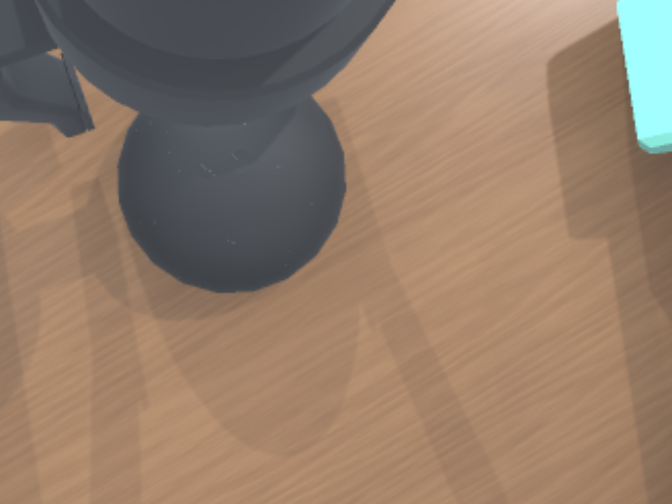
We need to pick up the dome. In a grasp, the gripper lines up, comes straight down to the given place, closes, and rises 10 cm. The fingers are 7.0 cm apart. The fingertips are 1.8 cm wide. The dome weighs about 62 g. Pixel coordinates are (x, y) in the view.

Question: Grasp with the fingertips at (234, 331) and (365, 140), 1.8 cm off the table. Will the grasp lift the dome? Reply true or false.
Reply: false
